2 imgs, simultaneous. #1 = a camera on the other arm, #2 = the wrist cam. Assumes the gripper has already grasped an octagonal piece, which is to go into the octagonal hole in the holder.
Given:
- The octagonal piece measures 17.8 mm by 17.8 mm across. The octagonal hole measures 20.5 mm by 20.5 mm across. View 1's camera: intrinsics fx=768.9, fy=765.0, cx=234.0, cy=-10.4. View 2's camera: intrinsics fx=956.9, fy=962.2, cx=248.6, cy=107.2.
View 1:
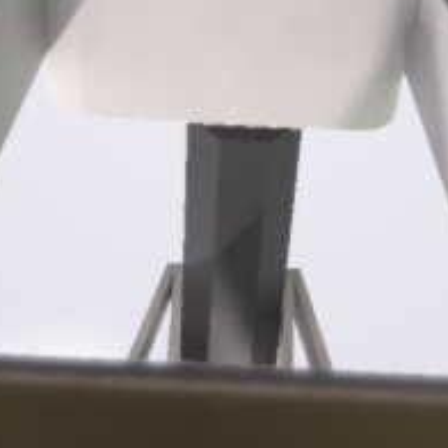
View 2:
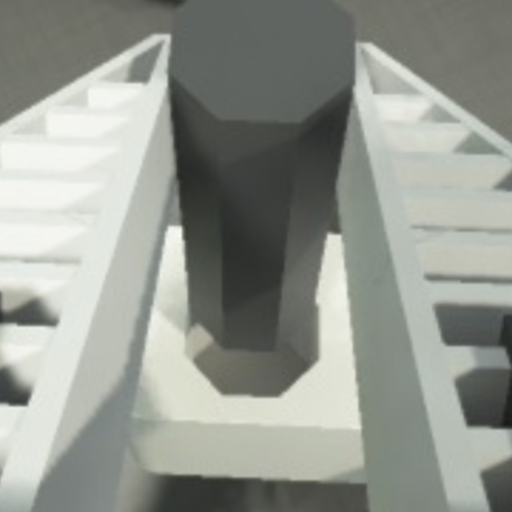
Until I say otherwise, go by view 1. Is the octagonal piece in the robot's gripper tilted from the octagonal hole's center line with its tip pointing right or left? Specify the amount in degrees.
0 degrees

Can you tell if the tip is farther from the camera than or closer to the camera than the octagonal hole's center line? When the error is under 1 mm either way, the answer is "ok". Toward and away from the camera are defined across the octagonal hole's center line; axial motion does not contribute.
farther
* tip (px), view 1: x=245, y=105
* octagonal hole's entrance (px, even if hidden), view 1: x=245, y=70
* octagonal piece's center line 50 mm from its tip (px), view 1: x=230, y=327
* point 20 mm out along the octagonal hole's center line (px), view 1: x=238, y=175
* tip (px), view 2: x=251, y=292
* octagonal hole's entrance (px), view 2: x=253, y=329
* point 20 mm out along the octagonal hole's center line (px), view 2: x=255, y=274
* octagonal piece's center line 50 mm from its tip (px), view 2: x=260, y=98
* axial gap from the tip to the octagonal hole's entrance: 8 mm
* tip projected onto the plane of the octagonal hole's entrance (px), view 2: x=250, y=313
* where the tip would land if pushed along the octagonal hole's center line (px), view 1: x=248, y=61
